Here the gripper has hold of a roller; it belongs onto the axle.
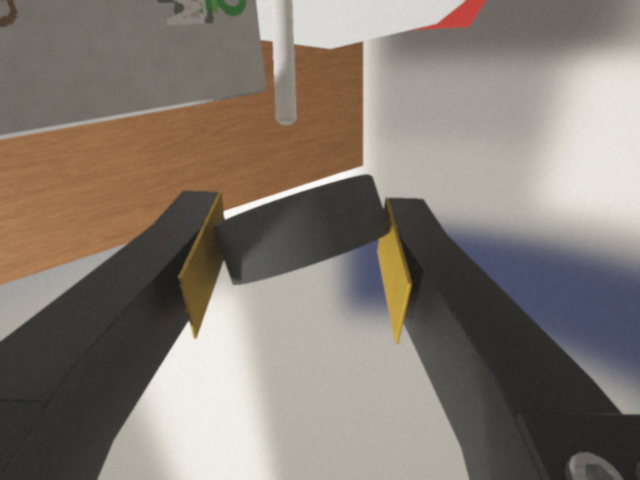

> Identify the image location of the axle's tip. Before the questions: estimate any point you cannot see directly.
(286, 123)
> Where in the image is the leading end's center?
(293, 200)
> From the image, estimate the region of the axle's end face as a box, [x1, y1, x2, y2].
[279, 121, 292, 124]
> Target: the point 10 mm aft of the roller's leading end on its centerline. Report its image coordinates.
(305, 237)
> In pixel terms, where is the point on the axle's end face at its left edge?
(279, 123)
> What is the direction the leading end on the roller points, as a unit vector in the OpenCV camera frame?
[-0.32, -0.95, -0.05]
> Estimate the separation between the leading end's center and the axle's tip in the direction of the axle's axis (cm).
2.26
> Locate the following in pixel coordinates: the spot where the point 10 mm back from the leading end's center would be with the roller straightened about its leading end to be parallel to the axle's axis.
(294, 239)
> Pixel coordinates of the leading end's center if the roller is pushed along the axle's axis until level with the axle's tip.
(290, 111)
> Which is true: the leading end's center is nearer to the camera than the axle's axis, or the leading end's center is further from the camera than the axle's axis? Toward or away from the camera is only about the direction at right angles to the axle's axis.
nearer
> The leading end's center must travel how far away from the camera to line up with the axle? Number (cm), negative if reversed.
1.22
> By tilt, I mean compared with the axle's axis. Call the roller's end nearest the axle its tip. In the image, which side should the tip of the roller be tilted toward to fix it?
Right
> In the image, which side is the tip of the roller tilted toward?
Left
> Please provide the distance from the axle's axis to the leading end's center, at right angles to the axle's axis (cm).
1.23
